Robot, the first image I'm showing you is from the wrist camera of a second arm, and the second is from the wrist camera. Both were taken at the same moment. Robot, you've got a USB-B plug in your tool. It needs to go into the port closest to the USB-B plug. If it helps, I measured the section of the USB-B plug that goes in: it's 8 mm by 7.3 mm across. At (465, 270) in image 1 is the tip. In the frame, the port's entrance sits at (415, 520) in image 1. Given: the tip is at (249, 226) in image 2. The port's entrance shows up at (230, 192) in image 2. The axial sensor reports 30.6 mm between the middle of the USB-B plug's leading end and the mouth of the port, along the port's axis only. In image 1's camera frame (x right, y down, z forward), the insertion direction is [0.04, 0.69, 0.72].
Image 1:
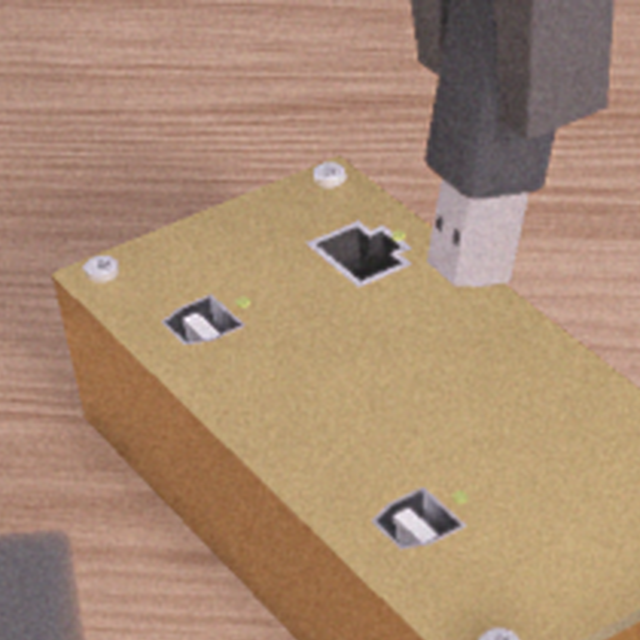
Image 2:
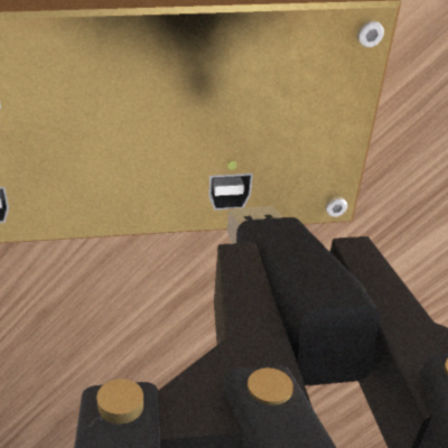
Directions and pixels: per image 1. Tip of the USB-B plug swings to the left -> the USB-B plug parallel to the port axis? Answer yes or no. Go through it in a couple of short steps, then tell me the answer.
Tip at (465, 270)
20 mm back along its center line: (496, 110)
If it were straight, that would be at (455, 117)
The difference has a component of 41.9 px to the right
At about 9.01 px/mm, that's 41.9 / 9.01 = 4.7 mm
Its rear end leans asin(4.7 / 20) = 14° that way, so its tip points to the left
So: No
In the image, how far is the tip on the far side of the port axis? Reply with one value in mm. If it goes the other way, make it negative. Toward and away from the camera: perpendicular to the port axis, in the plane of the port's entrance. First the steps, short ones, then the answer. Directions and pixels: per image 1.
Image 1: tip at (465, 270), port at (415, 520)
Image 2: tip at (249, 226), port at (230, 192)
Let g be the gap along the axis, d the offset away from image 1's camera, and s the offset to the right in image 1
s ≈ 8.4 mm
In image 1 it looks 28.5 mm out along the axis: 0.76 g + 0.65 d - 0.01 s = 28.5
In image 2 it looks 6.8 mm out along the axis: 0.54 g - 0.65 d - 0.53 s = 6.8
Solving: g = 30.6 mm, d = 8.1 mm
So: 8.1
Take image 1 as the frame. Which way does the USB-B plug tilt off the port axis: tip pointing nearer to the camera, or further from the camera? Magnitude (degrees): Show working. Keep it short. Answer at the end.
If it were straight, the USB-B plug would be seen about 56° from end-on
It's seen about 63° from end-on
Its rear end leans 63 - 56 = 7° further from the camera, so its tip points nearer to the camera
So: Nearer, 7 degrees
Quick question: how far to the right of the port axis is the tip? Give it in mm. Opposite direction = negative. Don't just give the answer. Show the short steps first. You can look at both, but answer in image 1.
Tip at (465, 270), port at (415, 520)
Gap along the axis ≈ 30.6 mm
Pushed straight in, it lands at (478, 473)
Its miss has a component of 66.3 px to the right
Scale that way ≈ 7.93 px/mm
Offset = 66.3 / 7.93 = 8.4 mm
So: 8.4
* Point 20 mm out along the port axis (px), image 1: (403, 392)
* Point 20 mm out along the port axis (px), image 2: (247, 244)
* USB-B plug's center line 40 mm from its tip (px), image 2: (328, 334)
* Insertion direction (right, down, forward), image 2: [-0.12, -0.66, 0.74]
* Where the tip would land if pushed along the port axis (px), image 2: (220, 145)
